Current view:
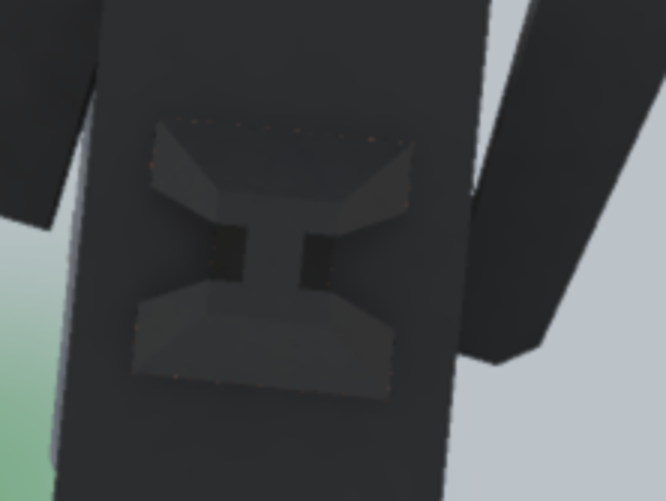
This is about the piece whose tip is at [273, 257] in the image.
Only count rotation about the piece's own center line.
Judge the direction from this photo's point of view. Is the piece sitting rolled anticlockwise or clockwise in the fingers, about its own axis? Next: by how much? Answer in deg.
11 degrees anticlockwise
